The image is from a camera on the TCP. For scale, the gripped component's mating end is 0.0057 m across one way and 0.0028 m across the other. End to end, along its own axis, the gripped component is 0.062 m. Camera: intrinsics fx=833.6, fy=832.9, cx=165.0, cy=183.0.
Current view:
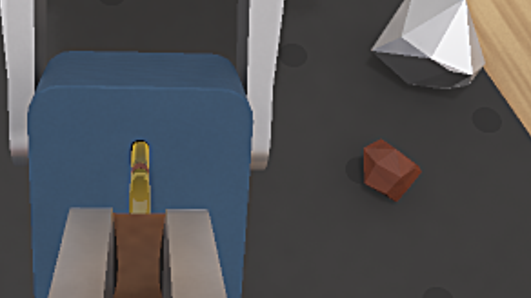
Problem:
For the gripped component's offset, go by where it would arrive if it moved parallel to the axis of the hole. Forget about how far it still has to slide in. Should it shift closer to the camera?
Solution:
No
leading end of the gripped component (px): [140, 156]
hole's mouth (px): [139, 155]
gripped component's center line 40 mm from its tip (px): [138, 269]
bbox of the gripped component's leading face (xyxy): [132, 141, 148, 171]
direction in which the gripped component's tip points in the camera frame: [-0.02, -0.39, 0.92]
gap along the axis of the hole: 0.8 cm
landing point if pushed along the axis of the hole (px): [140, 139]
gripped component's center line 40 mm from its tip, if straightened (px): [138, 269]
